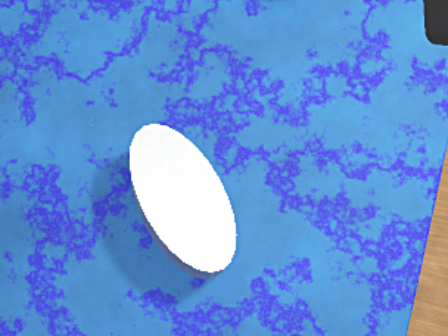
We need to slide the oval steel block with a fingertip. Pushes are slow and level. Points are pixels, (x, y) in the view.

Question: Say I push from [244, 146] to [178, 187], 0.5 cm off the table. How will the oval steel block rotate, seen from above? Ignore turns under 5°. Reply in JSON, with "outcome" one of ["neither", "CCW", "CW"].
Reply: {"outcome": "CCW"}
